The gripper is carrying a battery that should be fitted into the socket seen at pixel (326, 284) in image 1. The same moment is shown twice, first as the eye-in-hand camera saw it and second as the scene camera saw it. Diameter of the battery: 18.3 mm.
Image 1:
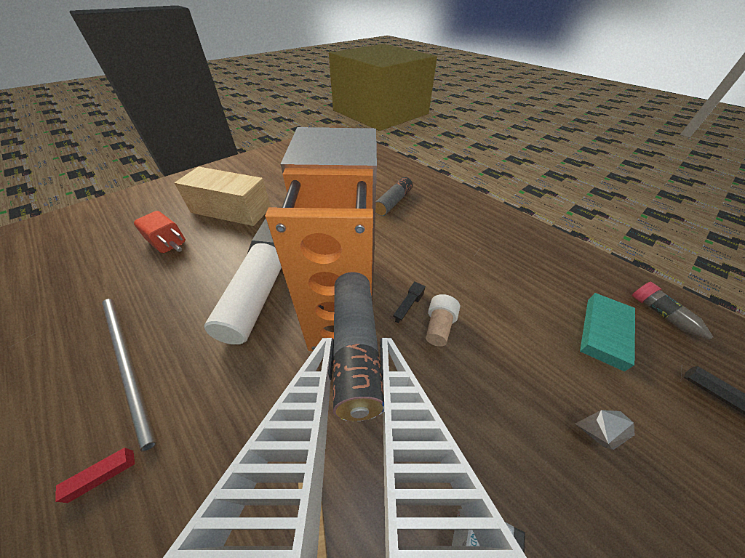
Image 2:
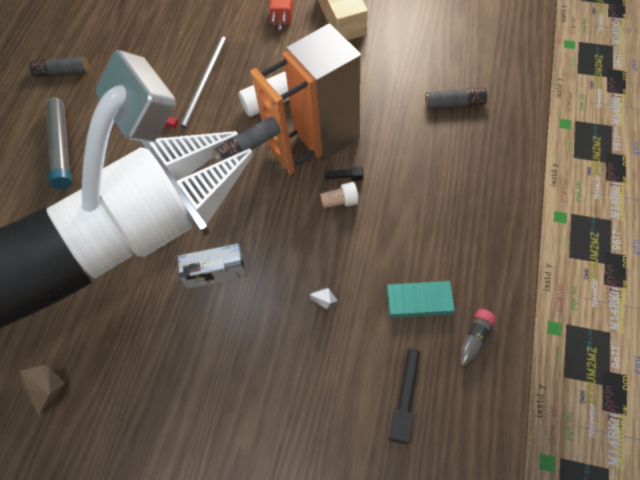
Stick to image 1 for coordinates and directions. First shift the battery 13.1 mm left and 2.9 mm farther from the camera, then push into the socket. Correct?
No. Tilt the battery's tail end 4° left and 8° farther from the camera, pivoting on its tip. Then make that move, and guide it straight in.
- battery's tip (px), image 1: x=352, y=285
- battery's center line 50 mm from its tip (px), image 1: x=357, y=371
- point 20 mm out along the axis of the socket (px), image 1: x=322, y=315
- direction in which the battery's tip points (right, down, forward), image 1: [-0.09, -0.65, 0.75]
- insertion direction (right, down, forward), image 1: [0.00, -0.74, 0.67]
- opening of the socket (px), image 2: x=268, y=116
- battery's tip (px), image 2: x=275, y=125
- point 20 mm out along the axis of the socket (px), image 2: x=251, y=126
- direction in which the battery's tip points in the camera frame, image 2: [0.77, -0.53, 0.36]
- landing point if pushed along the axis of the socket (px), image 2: x=276, y=124
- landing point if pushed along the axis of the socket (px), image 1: x=352, y=283
